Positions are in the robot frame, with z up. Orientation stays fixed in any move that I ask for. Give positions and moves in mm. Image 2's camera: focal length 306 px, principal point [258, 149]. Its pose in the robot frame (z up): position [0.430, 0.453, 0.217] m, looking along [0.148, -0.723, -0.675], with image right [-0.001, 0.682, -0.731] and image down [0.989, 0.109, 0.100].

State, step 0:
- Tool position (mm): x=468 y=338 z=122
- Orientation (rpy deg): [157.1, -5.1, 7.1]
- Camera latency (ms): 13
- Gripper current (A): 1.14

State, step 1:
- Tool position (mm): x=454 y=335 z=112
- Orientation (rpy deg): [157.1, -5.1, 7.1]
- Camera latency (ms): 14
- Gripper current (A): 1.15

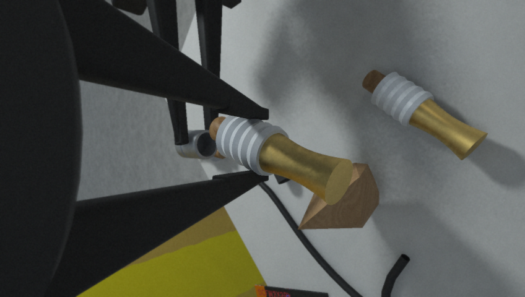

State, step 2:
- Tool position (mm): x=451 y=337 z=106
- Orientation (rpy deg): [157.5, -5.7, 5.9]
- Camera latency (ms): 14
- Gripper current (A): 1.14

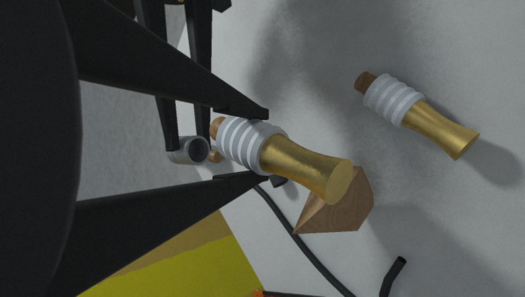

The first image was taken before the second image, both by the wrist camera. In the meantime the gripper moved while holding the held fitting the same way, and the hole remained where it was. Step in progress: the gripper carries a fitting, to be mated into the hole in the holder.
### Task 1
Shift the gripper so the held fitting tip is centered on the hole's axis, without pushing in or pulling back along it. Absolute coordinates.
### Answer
x=464 y=338 z=101
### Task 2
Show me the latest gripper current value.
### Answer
1.14 A
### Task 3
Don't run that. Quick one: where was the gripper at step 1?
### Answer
x=454 y=335 z=112
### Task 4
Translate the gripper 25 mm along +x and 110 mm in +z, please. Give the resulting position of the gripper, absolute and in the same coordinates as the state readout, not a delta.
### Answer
x=476 y=337 z=216
